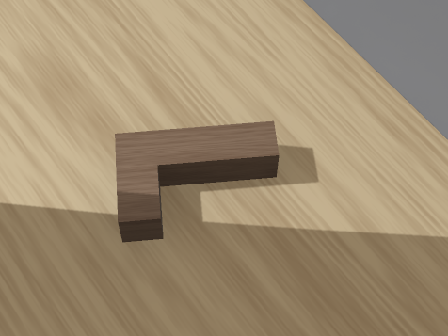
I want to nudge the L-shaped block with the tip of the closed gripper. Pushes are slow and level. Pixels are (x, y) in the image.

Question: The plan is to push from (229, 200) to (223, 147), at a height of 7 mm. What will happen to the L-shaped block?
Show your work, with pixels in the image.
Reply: In the image, it goes mostly up.
The center of mass is at (182, 168). Projected to the push's height, it's at (182, 173).
The push's line passes right of the center of mass.
Pushing up, right of the center of mass, turns it counterclockwise.
Answer: It slides, and turns counterclockwise by about 35° (seen from above).
